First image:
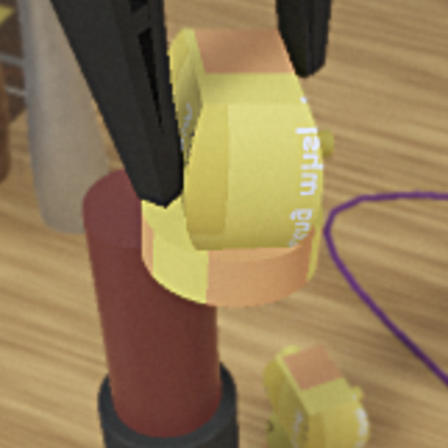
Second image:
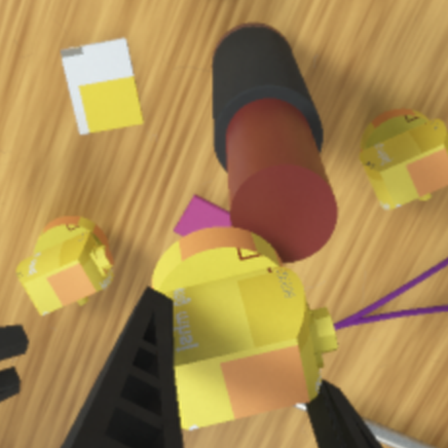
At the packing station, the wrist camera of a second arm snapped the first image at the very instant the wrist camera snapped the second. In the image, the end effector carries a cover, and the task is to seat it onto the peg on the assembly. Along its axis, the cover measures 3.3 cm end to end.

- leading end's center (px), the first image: (230, 252)
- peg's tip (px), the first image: (146, 204)
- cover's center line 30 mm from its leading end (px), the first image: (241, 84)
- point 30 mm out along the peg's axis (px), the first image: (130, 51)
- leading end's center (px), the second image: (218, 285)
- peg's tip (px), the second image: (283, 215)
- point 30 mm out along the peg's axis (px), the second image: (297, 282)
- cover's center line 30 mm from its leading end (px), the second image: (238, 374)
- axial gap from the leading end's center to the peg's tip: 0.2 cm
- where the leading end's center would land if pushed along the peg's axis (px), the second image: (218, 281)
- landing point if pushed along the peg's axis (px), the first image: (230, 261)
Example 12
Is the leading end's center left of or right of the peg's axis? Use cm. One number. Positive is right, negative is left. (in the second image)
-1.5
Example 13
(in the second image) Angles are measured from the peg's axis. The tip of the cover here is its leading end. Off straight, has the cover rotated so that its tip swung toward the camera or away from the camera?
Toward the camera
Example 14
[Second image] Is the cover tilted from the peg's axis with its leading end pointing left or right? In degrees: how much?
left, 6°
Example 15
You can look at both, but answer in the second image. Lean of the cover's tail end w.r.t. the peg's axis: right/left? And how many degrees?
right, 6°
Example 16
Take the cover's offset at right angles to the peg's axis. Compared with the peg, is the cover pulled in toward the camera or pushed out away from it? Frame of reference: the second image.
Pushed out
